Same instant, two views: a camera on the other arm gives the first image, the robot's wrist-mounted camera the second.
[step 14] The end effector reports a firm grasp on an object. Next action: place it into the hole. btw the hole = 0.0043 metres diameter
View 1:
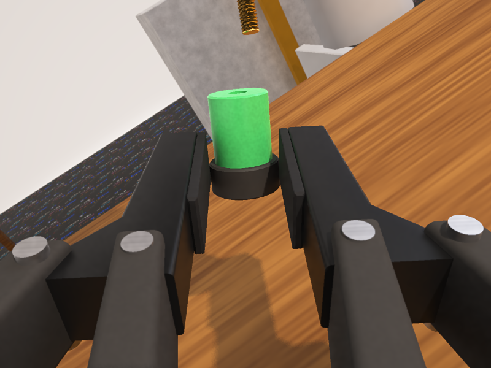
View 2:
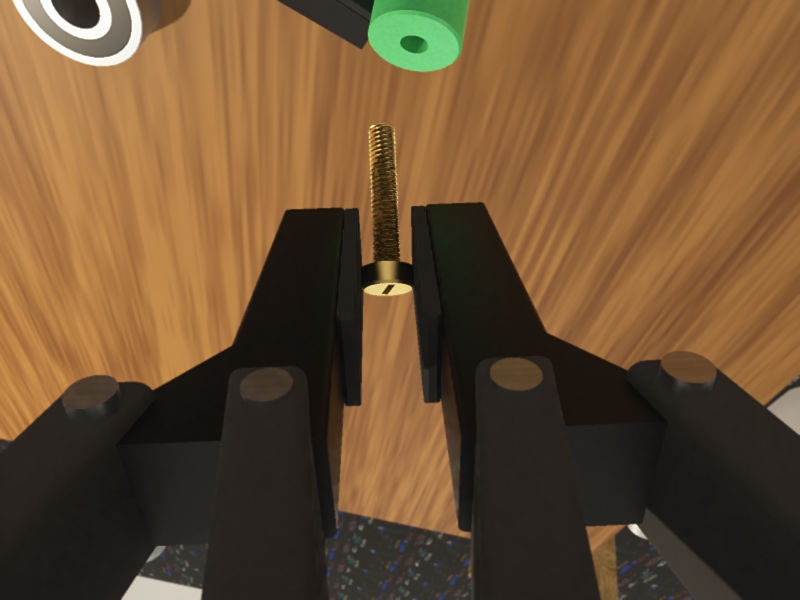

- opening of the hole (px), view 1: (237, 92)
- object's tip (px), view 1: (250, 32)
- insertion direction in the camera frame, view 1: [0.09, 0.94, 0.34]
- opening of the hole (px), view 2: (414, 44)
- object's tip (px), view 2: (381, 128)
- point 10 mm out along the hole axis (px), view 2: (403, 103)
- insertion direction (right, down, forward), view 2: [0.17, -0.96, 0.25]
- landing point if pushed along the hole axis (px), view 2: (395, 55)
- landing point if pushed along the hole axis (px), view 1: (255, 91)

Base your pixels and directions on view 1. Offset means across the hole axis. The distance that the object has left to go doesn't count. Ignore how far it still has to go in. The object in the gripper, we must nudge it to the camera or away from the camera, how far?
Away from the camera, 1.3 mm.

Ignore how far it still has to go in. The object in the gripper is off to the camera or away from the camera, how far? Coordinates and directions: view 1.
To the camera, 1.3 mm.

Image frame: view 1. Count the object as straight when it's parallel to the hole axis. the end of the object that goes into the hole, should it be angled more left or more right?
left

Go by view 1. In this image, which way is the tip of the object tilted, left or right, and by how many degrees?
Right, 4 degrees

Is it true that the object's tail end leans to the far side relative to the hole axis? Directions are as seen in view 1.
yes

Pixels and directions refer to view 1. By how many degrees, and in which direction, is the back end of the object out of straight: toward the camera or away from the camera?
11°, away from the camera
